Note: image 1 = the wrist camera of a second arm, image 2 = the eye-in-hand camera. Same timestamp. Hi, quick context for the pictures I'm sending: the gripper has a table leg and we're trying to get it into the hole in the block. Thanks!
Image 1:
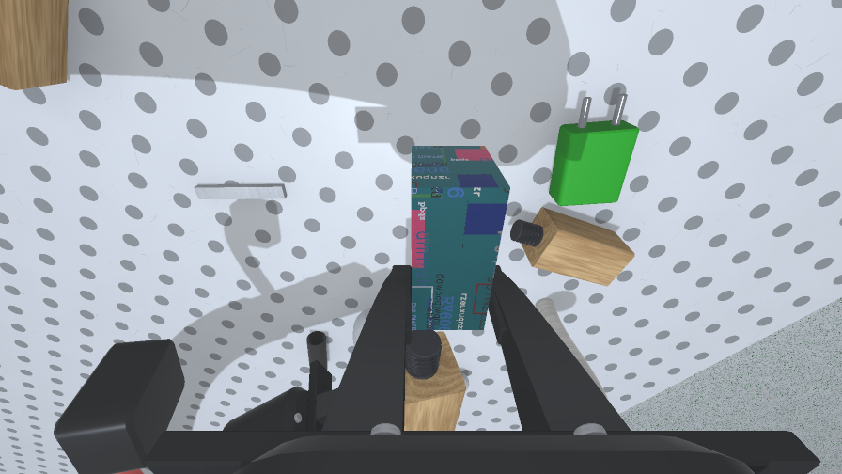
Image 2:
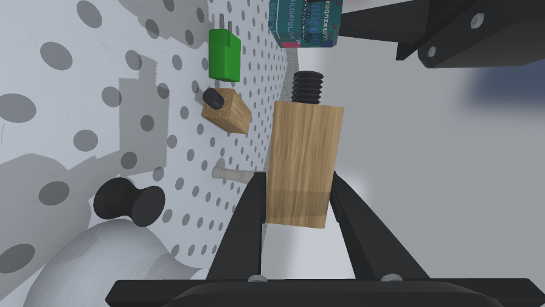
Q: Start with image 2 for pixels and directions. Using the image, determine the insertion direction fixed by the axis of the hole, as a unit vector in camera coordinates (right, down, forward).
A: [0.08, -0.99, -0.15]
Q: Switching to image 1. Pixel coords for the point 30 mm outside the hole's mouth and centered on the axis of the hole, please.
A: (438, 357)
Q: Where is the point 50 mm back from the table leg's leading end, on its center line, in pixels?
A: (418, 402)
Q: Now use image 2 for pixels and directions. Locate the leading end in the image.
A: (308, 74)
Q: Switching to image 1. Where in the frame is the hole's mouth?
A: (442, 309)
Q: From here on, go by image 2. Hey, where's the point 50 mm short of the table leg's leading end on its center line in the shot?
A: (297, 168)
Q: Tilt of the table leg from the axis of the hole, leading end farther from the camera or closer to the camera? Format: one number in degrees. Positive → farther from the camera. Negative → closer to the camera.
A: 2
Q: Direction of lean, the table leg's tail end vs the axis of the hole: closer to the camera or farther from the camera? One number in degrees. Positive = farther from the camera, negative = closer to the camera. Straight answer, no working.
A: -2
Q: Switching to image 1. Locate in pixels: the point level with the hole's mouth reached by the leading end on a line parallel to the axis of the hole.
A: (424, 307)
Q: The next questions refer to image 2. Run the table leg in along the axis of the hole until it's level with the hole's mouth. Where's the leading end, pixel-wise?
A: (312, 34)
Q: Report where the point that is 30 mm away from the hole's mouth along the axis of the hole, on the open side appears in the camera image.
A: (308, 96)
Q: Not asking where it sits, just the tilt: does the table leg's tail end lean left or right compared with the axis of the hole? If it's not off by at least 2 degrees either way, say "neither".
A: neither
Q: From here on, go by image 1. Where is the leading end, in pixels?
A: (423, 341)
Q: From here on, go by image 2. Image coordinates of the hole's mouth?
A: (314, 39)
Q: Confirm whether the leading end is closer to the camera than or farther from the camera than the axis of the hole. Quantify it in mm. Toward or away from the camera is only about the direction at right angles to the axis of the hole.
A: closer, 6.7 mm
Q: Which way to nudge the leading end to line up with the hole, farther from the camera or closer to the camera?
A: farther
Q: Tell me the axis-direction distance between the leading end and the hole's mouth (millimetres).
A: 19.9 mm
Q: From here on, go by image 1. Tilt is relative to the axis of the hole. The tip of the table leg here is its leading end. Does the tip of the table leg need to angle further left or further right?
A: Further left
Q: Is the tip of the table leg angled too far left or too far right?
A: Too far right
